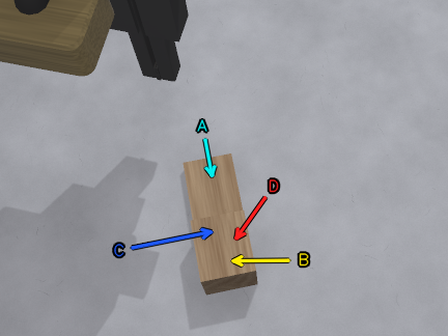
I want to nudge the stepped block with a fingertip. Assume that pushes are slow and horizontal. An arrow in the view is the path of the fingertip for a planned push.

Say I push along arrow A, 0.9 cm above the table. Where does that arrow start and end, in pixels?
From (205, 139) to (211, 175)

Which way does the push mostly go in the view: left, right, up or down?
down

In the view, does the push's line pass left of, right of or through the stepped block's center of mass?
Through it

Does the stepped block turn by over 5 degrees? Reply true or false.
false
